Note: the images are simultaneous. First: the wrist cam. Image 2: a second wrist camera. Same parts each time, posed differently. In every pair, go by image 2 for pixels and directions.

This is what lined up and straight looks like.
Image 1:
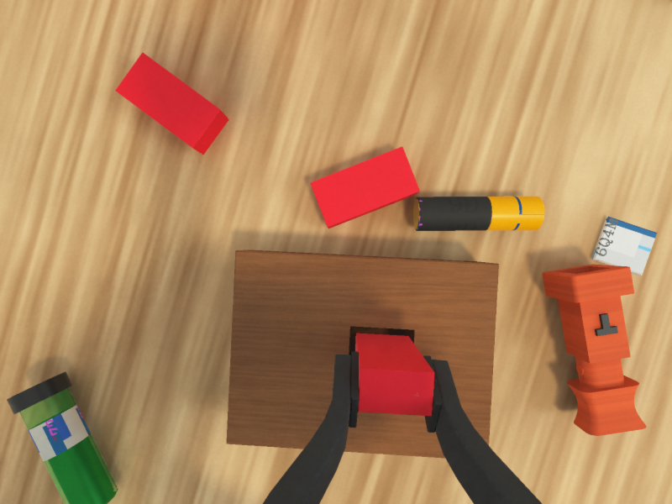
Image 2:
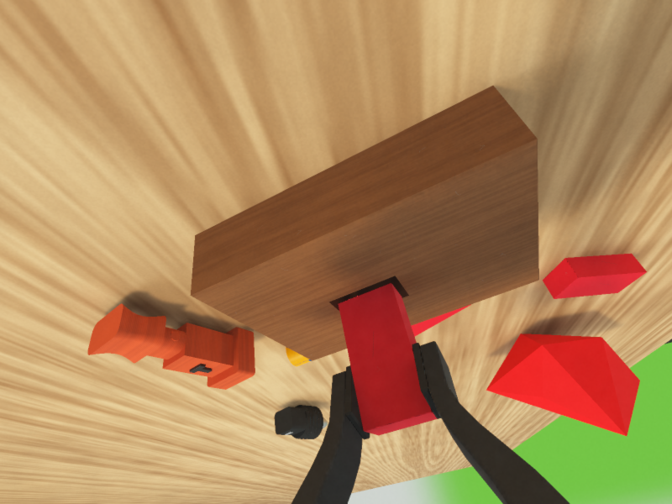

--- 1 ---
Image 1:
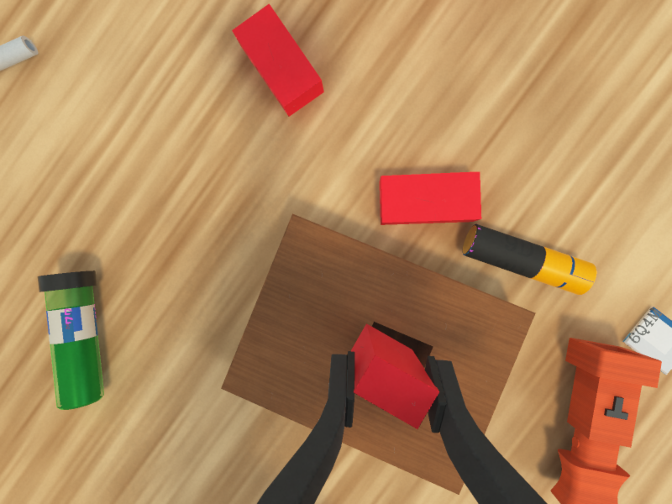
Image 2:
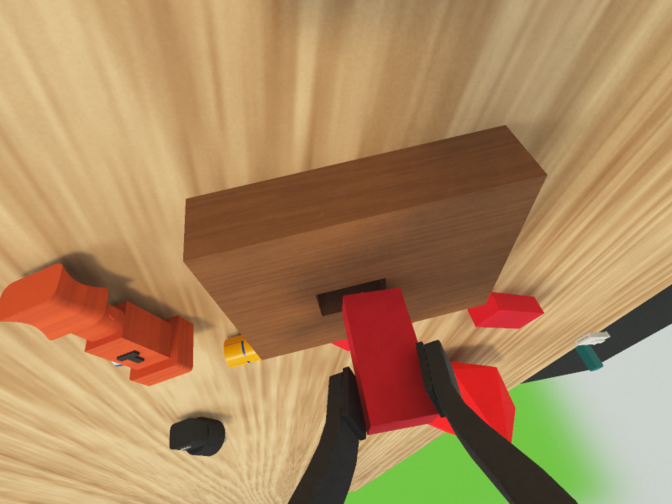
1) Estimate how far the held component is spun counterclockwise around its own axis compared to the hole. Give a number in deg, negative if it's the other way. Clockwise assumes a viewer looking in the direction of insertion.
-7
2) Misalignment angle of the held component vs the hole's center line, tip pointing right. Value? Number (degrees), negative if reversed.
2
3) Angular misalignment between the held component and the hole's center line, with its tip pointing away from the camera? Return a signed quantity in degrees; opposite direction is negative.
0
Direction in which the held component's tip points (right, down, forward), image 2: [-0.17, -0.79, 0.59]
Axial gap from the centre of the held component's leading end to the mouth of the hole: 2 mm

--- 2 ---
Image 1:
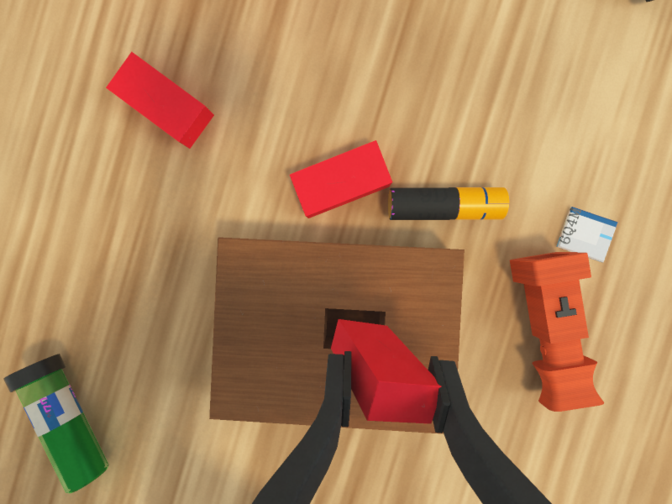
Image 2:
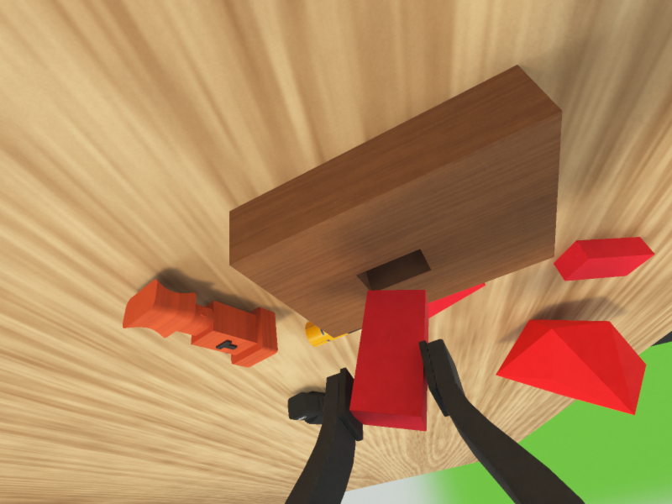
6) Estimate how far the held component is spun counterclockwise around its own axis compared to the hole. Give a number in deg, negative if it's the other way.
-10
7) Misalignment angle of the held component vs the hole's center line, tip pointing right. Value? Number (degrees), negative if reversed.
18
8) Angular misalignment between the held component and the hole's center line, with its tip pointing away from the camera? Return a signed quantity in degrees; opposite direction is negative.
9
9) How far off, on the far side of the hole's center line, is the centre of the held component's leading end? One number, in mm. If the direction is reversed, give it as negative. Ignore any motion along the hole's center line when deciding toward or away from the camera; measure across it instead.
0
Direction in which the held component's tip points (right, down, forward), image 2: [0.18, -0.75, 0.64]
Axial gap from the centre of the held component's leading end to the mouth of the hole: 11 mm
